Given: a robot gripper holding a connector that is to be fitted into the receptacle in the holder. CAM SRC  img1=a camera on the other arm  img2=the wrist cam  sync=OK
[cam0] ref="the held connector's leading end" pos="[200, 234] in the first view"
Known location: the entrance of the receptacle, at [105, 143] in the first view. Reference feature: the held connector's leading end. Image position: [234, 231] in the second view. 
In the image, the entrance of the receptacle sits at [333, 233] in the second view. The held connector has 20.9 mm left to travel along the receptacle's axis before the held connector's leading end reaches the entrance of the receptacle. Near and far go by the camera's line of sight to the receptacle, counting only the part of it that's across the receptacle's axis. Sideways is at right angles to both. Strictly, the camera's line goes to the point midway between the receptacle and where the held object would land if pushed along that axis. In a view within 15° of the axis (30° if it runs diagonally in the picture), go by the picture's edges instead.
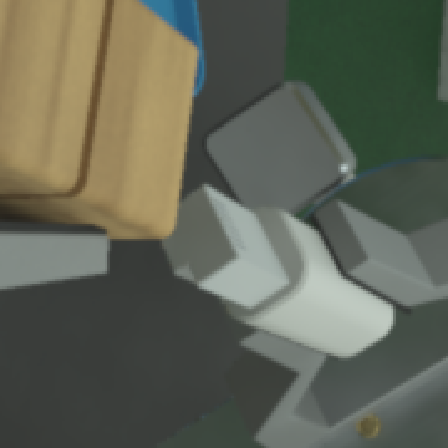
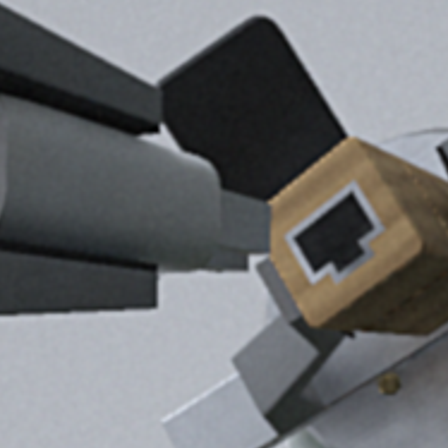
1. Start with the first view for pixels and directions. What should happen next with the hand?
Twist the connector 33.8 degrees counterclockwise, as seen from its back end. Shift the connector 4.1 mm toward the top of the picture and 2.9 mm to the far side. Then push it straight in.
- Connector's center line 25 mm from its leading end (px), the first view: [284, 276]
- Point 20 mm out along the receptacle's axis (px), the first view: [195, 194]
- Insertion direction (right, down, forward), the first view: [-0.43, -0.24, -0.87]
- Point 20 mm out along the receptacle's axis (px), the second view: [267, 215]
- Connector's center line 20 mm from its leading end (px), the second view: [145, 211]
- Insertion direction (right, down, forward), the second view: [0.47, 0.02, 0.88]
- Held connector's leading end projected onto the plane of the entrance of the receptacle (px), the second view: [305, 247]
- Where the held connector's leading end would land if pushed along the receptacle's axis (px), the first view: [105, 186]
